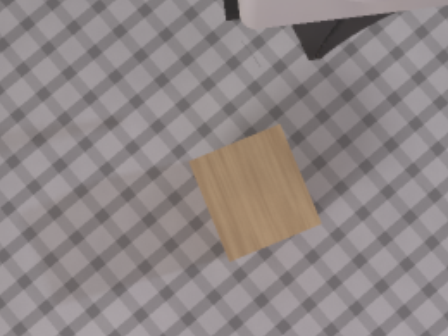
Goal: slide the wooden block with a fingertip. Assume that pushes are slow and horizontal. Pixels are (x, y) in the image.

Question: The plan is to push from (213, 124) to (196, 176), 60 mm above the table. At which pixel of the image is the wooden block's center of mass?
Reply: (254, 195)

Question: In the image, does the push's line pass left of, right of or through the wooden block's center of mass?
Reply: Left of it

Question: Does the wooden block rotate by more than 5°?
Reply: Yes
